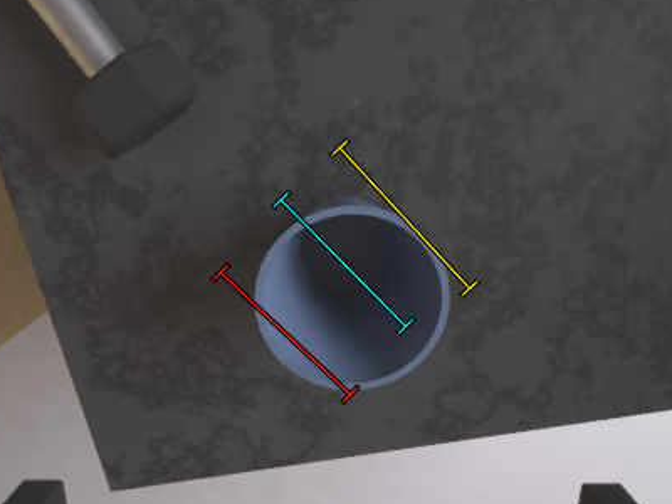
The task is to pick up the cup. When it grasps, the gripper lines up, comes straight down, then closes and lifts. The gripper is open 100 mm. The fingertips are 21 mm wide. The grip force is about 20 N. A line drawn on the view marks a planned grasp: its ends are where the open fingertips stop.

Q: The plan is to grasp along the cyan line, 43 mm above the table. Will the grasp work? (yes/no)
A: yes
